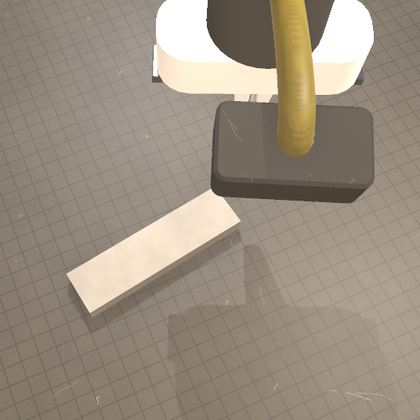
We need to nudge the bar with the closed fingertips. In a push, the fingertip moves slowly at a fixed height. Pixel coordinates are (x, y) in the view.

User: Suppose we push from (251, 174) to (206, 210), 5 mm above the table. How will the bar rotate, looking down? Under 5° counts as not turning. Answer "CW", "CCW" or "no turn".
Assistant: no turn

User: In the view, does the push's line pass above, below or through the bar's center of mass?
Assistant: Through it

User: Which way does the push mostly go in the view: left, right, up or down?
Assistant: left
